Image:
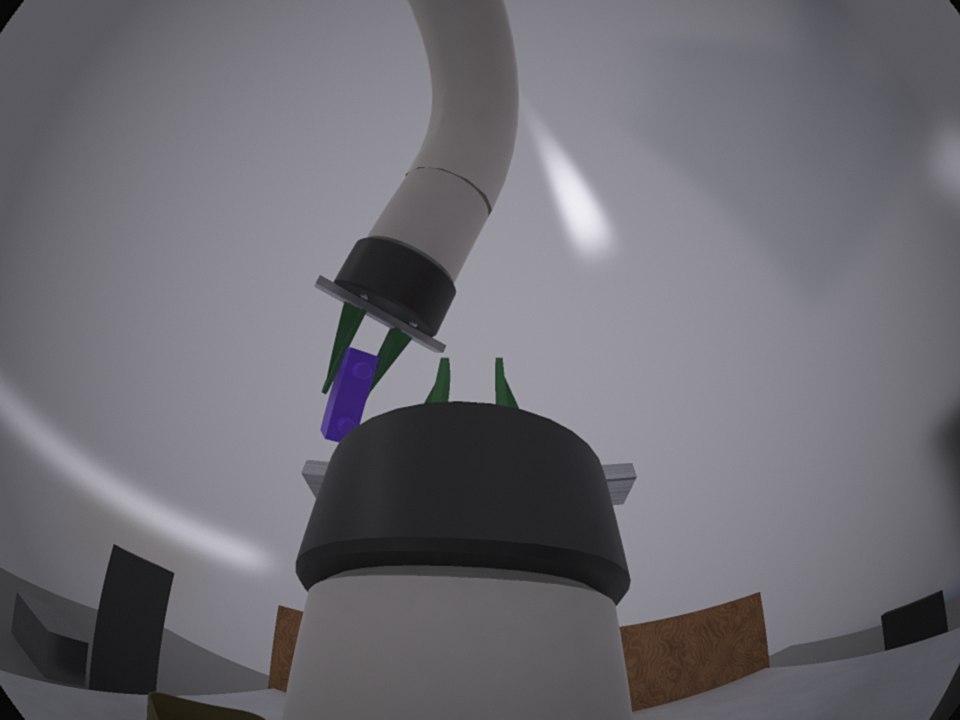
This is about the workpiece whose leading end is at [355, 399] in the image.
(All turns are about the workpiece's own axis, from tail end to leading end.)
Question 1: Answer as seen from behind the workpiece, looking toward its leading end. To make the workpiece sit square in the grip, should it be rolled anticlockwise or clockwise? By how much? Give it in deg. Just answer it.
Anticlockwise, 8°
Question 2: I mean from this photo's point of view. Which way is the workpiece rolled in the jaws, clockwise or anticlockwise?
Anticlockwise
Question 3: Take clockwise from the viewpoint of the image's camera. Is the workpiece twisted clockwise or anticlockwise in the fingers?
Anticlockwise
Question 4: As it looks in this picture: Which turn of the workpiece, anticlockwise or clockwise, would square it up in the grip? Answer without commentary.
Clockwise
